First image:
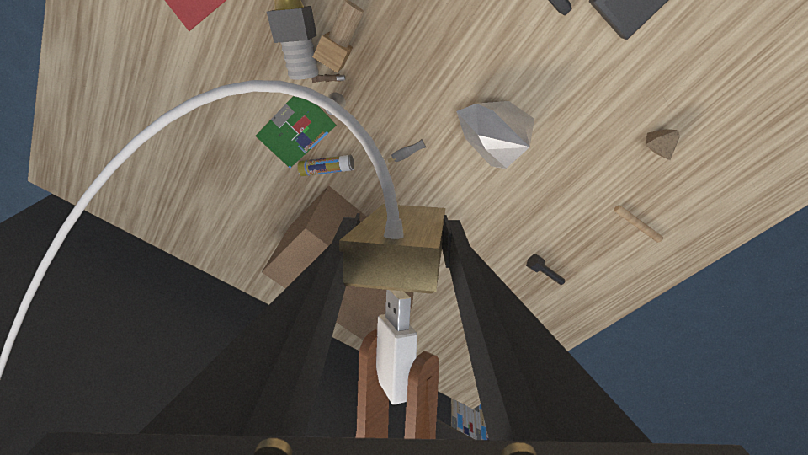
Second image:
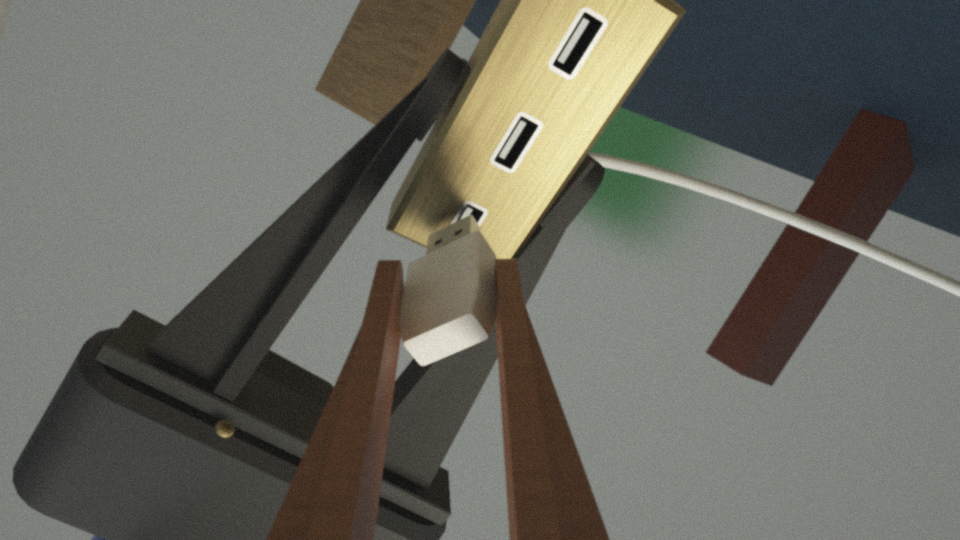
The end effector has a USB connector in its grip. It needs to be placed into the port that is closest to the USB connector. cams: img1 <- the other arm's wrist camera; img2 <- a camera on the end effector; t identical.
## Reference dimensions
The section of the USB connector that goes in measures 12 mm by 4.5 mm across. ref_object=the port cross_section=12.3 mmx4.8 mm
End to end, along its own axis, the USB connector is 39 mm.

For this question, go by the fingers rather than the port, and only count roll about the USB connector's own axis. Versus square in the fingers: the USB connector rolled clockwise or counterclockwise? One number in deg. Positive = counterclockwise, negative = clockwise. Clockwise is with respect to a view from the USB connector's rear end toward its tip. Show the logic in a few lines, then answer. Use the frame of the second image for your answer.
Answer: Across its tip, its midline runs from (432, 242) to (476, 220)
Square in the fingers, that would run from (428, 231) to (479, 231)
So it's rolled about 29° counterclockwise
=> 29
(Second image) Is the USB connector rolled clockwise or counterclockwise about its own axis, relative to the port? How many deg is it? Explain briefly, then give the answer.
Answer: Across its tip, its midline runs from (432, 242) to (476, 220)
Matched to the port, that would run from (442, 250) to (466, 212)
So it's rolled about 31° clockwise
=> clockwise, 31°
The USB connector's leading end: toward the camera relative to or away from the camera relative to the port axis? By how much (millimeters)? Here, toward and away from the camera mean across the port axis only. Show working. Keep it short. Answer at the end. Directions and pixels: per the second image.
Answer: The second image: tip at (454, 231), port at (463, 227)
The first image: tip at (398, 292), port at (392, 280)
Let g be the gap along the axis, d the offset away from the second image's camera, and s the offset to the right in the second image
s ≈ -2.3 mm
In the second image it looks 1.1 mm out along the axis: 0.49 g + 0.87 d + 0.01 s = 1.1
In the first image it looks 4.1 mm out along the axis: 0.93 g + 0.29 d - 0.2 s = 4.1
Solving: g = 4.3 mm, d = -1.1 mm
=> toward, 1.1 mm
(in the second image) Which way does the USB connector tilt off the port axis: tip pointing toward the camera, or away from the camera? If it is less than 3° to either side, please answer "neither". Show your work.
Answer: If it were straight, the USB connector would be seen about 30° from end-on
It's seen about 31° from end-on
Its rear end leans 31 - 30 = 1° away from the camera, so its tip points toward the camera
=> neither
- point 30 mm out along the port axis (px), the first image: (388, 356)
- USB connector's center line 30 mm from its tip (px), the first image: (394, 368)
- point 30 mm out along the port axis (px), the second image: (461, 299)
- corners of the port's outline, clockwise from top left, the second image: (467, 203), (484, 211), (460, 250), (443, 242)
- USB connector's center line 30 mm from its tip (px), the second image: (448, 310)
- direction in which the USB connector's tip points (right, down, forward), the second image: [0.02, -0.57, 0.82]
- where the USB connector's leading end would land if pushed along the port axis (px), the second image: (454, 223)
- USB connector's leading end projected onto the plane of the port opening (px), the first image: (398, 280)
